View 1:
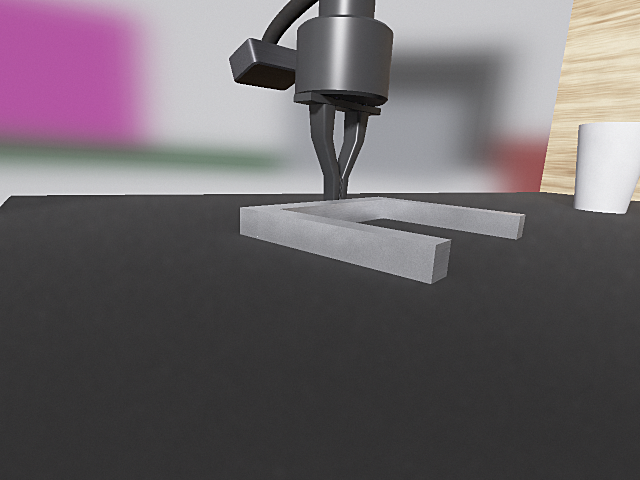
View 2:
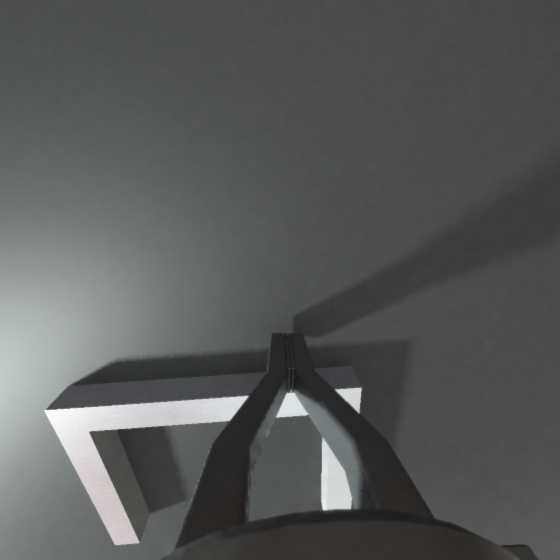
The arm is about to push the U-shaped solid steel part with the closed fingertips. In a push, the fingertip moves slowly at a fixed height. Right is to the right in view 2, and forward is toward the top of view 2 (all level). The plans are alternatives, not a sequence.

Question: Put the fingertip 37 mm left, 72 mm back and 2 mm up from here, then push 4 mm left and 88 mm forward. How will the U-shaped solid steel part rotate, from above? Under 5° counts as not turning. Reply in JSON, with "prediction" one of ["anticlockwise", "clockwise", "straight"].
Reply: {"prediction": "straight"}

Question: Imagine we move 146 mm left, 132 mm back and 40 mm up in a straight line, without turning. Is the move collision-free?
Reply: No.

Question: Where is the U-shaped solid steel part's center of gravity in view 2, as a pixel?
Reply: (219, 442)

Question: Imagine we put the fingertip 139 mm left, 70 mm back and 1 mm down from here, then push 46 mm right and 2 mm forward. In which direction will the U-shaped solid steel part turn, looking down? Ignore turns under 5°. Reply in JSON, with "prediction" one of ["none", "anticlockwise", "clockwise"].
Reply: {"prediction": "none"}

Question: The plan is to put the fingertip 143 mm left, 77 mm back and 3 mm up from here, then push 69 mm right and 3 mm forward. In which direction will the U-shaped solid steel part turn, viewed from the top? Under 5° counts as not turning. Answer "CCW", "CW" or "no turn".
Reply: no turn

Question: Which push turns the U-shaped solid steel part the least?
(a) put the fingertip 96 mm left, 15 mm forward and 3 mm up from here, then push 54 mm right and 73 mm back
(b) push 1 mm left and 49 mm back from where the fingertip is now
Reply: (a)

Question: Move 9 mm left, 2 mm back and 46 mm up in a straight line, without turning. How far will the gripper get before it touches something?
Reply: All the way

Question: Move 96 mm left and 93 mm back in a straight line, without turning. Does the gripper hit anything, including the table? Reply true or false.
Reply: true

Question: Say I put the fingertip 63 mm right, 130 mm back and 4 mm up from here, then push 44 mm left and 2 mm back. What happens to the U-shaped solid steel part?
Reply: It slides, and turns clockwise by about 10° (seen from above).

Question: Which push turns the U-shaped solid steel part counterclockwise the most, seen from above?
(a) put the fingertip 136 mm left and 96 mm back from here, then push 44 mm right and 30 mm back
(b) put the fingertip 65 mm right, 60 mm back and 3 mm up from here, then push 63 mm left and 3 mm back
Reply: (a)
